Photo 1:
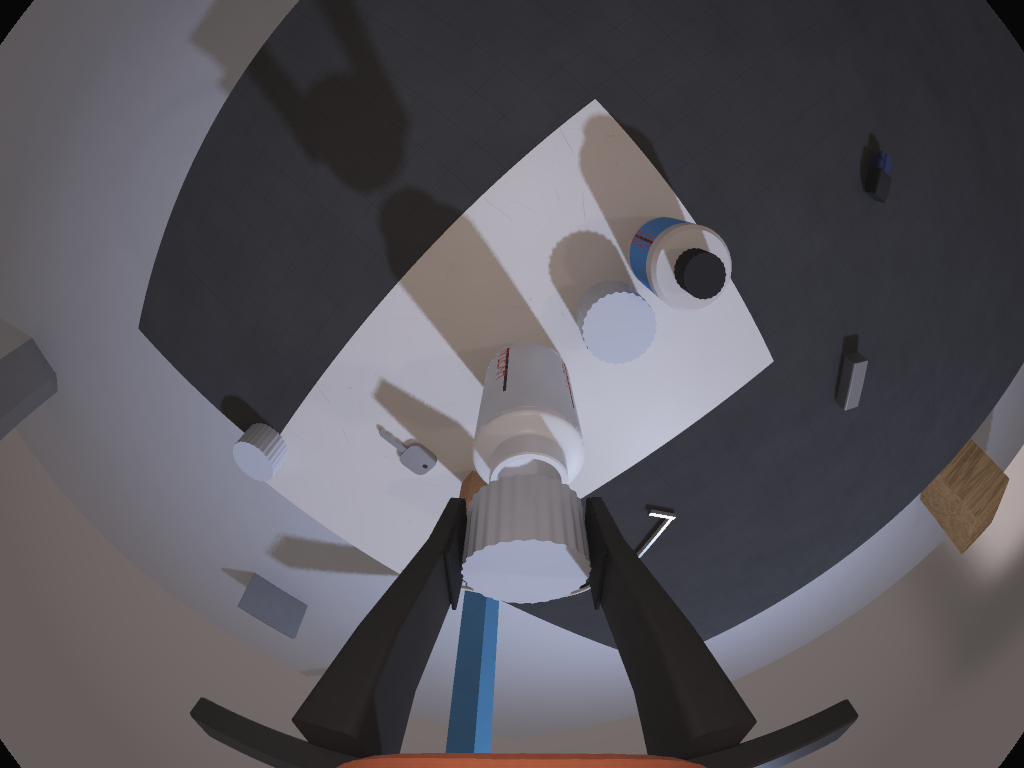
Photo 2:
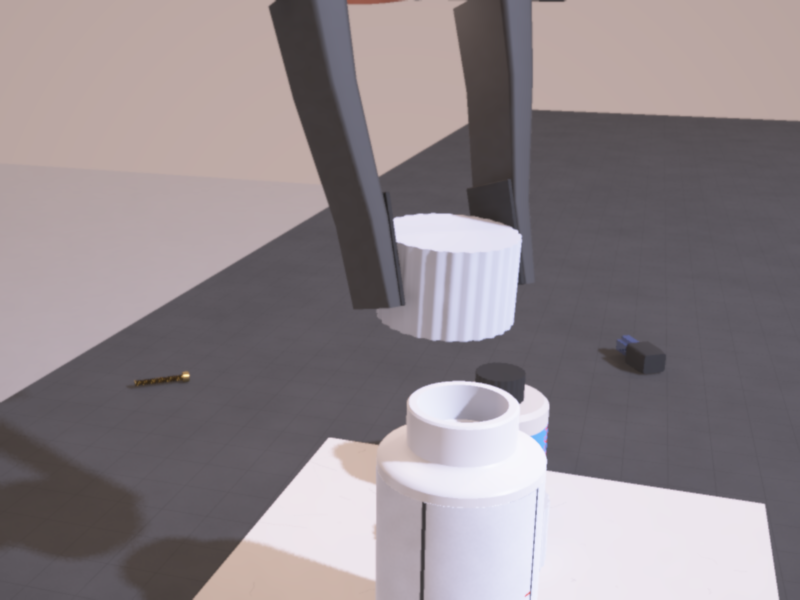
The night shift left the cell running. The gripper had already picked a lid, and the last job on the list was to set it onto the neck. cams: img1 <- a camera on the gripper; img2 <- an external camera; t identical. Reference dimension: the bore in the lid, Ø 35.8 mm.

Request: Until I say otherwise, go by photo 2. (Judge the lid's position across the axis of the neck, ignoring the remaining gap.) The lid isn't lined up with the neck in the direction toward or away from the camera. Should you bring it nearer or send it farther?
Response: Nearer
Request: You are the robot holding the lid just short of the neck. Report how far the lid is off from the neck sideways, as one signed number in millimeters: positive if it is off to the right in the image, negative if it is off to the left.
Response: -6.4 mm
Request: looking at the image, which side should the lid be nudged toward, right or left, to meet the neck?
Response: right
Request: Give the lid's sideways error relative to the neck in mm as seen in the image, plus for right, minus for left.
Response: -6.4 mm
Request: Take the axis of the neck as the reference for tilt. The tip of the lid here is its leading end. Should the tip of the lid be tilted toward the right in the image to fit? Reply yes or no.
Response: yes
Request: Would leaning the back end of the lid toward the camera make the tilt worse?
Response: Yes
